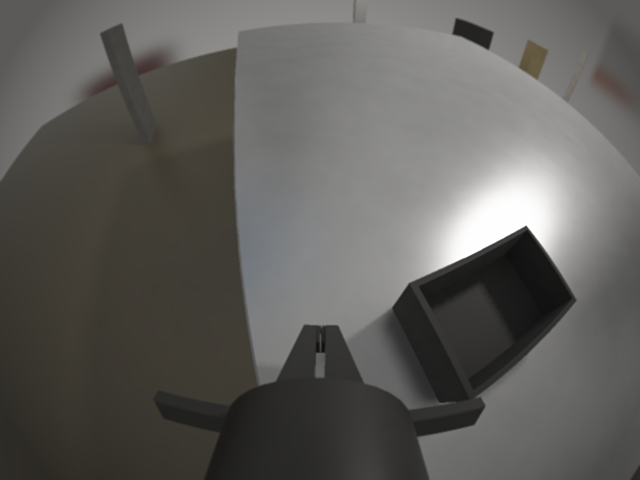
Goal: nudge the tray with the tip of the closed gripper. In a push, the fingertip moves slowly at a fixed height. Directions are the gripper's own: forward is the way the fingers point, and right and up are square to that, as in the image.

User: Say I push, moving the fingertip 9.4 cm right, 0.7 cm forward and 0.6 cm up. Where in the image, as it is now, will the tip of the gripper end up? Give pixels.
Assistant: (470, 310)

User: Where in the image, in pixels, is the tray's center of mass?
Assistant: (491, 309)

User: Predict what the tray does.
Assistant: It slides along with almost no turn.

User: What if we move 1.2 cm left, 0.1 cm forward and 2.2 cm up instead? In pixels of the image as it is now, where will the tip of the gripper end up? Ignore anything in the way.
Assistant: (297, 294)

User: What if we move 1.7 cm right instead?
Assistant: (352, 330)
